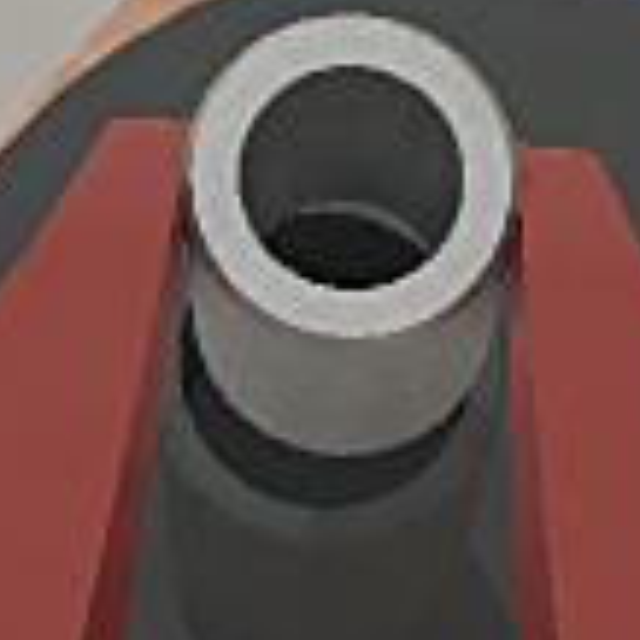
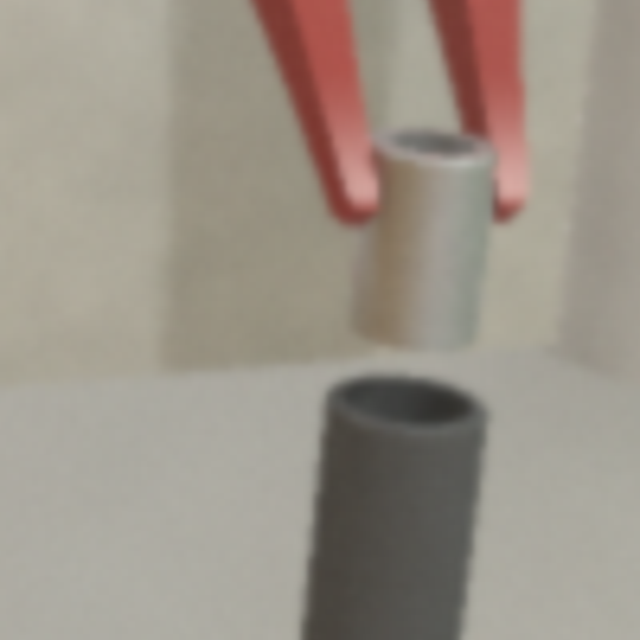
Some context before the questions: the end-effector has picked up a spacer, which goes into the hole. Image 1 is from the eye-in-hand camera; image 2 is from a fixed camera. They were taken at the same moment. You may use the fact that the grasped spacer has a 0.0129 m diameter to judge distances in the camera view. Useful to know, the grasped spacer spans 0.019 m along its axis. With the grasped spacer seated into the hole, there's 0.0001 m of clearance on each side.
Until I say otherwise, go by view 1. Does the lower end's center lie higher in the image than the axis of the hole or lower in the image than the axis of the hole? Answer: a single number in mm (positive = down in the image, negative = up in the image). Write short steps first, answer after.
Lower end at (343, 300), hole at (325, 357)
Gap along the axis ≈ 7.8 mm
Pushed straight in, it lands at (340, 343)
Its miss has a component of 13.6 px up in the image
Scale that way ≈ 22.64 px/mm
Offset = 13.6 / 22.64 = 0.6 mm
Answer: -0.6
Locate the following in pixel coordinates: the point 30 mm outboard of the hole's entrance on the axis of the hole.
(334, 167)
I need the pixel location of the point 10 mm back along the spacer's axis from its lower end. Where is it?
(347, 238)
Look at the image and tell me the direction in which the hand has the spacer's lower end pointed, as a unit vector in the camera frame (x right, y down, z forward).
[0.02, 0.45, 0.89]
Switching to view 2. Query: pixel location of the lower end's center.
(412, 329)
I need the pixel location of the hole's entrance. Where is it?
(407, 401)
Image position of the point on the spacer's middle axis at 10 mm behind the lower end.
(423, 232)
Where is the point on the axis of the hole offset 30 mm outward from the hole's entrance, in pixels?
(440, 109)
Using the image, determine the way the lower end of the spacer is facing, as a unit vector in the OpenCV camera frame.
[-0.10, 0.95, 0.28]
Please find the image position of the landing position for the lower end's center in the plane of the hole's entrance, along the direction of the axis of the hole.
(404, 403)
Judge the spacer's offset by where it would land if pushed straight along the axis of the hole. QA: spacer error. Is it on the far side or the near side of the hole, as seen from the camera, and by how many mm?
Near side, 0.9 mm
